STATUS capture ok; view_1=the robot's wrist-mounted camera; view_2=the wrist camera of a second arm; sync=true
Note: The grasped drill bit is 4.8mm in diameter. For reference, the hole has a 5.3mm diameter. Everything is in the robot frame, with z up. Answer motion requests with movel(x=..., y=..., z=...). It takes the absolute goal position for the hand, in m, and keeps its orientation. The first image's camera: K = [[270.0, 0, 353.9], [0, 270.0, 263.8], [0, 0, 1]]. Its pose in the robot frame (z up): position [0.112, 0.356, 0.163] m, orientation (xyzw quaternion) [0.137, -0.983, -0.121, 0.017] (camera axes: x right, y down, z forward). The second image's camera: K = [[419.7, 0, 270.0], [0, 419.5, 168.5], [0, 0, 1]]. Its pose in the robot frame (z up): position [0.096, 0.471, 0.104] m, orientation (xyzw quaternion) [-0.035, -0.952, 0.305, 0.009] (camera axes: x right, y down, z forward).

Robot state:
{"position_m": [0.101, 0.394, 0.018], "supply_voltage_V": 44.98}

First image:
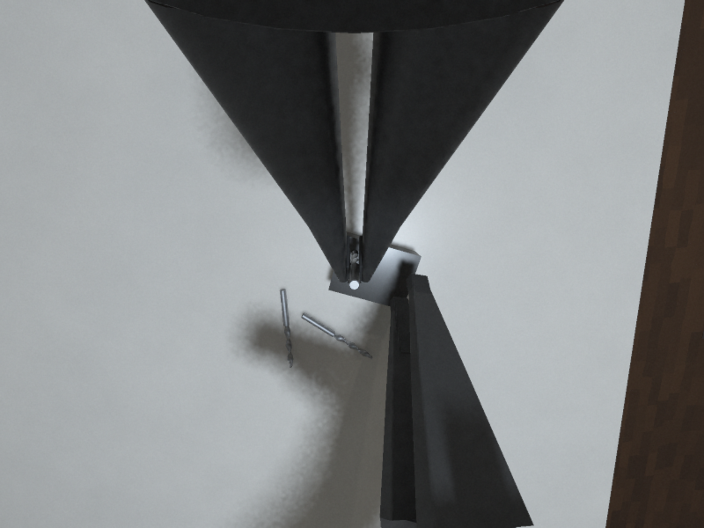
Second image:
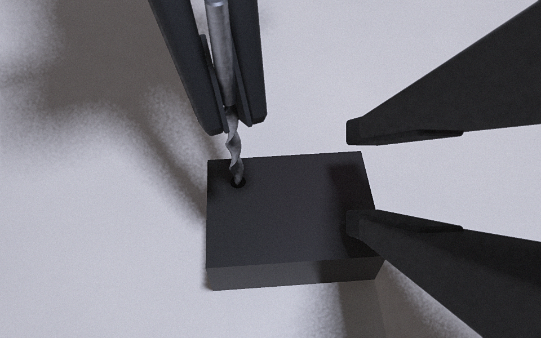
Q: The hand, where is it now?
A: [0.101, 0.394, 0.018]
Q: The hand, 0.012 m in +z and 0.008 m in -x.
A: movel(x=0.093, y=0.394, z=0.030)
